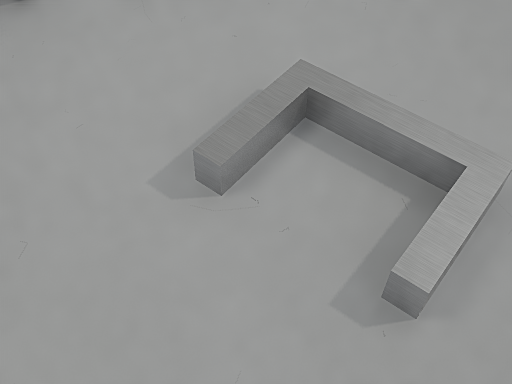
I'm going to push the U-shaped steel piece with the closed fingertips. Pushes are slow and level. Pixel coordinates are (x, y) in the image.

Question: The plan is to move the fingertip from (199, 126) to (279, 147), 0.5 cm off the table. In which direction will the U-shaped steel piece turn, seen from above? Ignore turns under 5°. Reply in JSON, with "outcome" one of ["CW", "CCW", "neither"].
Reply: {"outcome": "neither"}
